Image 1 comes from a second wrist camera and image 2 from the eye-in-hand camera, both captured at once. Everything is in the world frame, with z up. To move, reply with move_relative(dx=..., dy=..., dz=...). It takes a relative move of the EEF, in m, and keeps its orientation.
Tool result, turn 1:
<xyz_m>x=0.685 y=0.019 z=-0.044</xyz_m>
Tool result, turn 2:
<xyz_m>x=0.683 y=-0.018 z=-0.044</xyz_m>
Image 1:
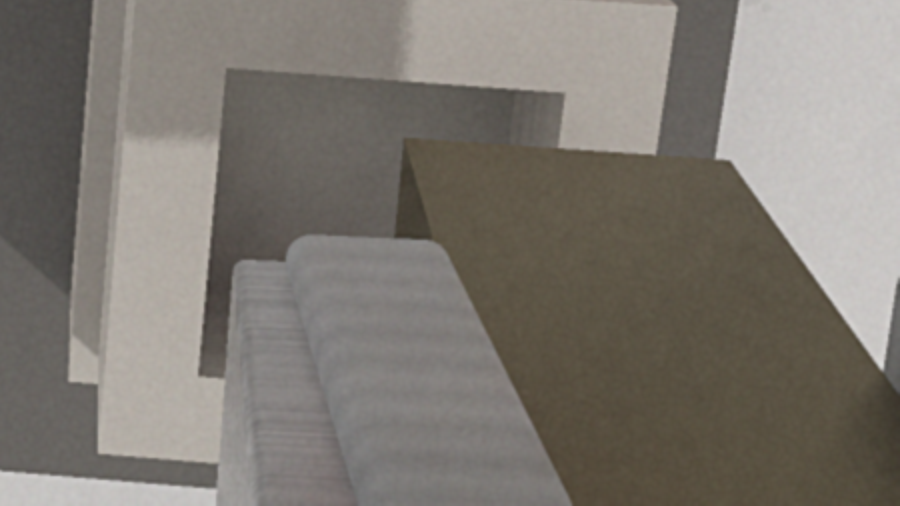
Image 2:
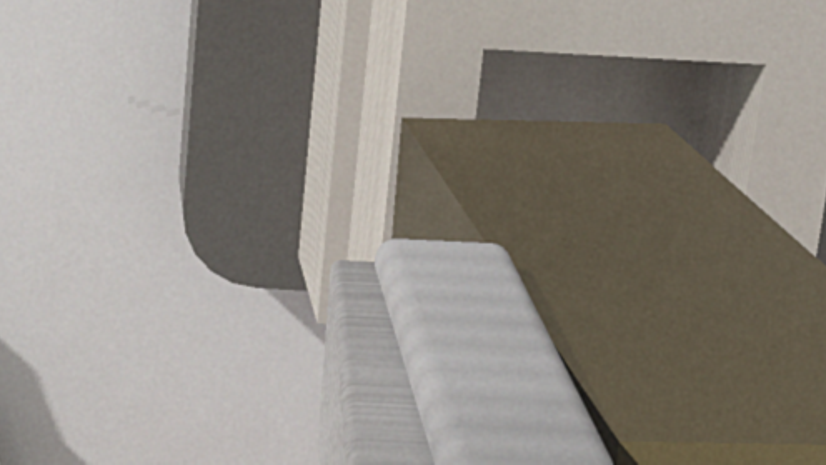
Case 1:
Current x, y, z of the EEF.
x=0.683 y=-0.018 z=-0.044
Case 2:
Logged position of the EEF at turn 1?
x=0.685 y=0.019 z=-0.044
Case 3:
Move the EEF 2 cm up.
move_relative(dx=0.000, dy=0.000, dz=0.020)
